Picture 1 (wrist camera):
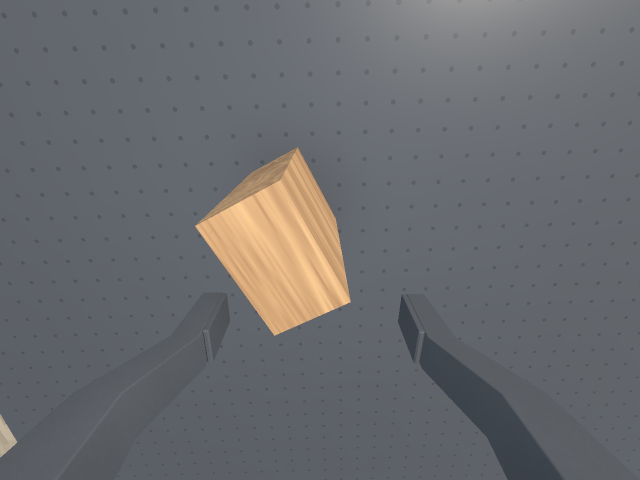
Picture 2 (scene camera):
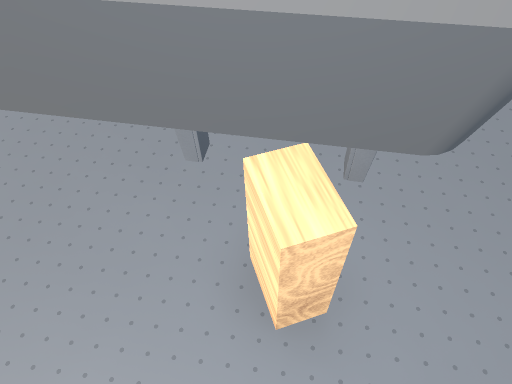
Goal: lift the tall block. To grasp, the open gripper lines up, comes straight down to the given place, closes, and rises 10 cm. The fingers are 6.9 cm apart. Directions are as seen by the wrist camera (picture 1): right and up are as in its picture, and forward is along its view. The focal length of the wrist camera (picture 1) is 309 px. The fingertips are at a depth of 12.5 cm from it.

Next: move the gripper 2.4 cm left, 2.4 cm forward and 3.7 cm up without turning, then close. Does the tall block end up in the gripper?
Yes
